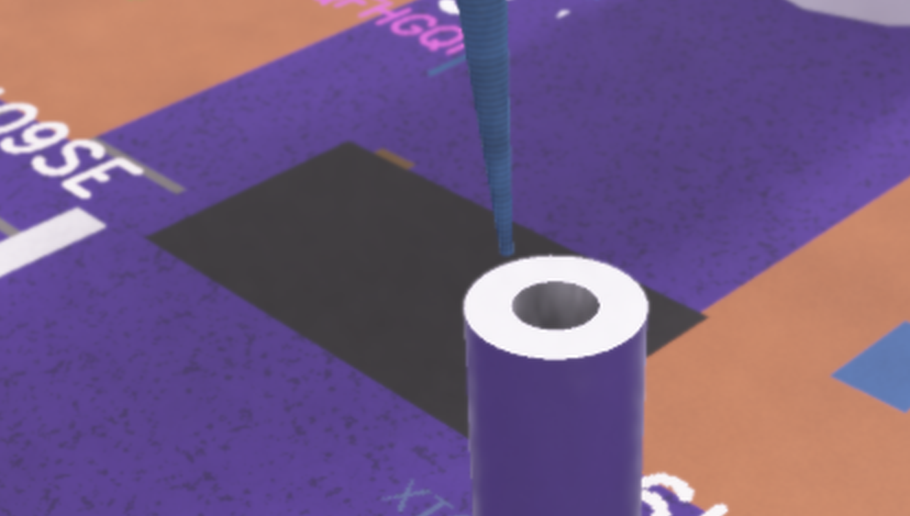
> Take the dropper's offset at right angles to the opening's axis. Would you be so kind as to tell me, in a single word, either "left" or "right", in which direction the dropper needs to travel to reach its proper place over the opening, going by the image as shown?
right

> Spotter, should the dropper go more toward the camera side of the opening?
No

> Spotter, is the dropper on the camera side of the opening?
Yes

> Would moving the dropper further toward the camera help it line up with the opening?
No

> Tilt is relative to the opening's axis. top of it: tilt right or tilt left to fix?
right

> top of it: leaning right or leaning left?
left

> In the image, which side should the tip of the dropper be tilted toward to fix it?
Left

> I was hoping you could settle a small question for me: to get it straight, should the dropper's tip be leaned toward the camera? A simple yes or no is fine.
No

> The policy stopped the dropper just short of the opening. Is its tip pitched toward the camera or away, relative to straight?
Its tip is pitched toward the camera.

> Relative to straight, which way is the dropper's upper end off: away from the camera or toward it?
Its upper end is off away from the camera.
